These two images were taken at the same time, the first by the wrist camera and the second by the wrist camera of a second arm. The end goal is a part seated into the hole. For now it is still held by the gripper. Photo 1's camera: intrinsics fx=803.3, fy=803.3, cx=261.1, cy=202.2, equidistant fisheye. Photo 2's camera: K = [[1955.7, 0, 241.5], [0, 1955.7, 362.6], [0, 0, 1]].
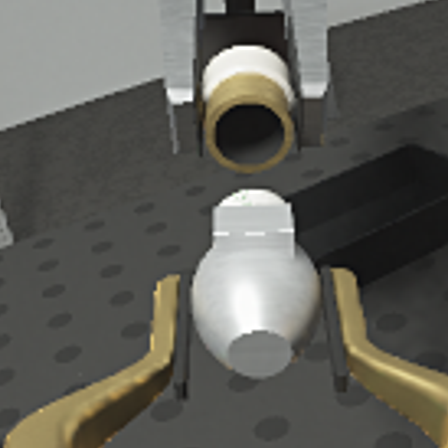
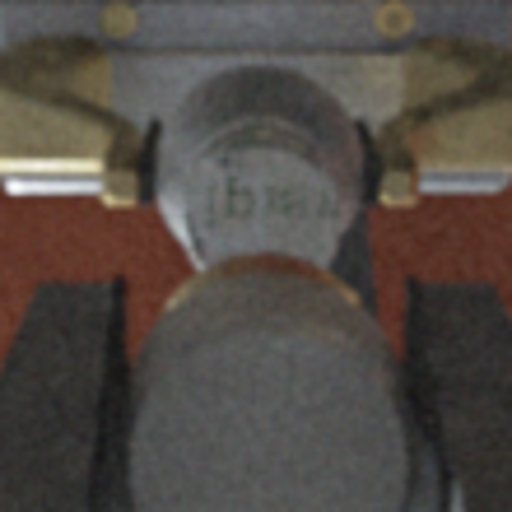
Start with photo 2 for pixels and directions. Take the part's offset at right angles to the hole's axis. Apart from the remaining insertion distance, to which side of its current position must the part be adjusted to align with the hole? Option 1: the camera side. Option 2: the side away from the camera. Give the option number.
2
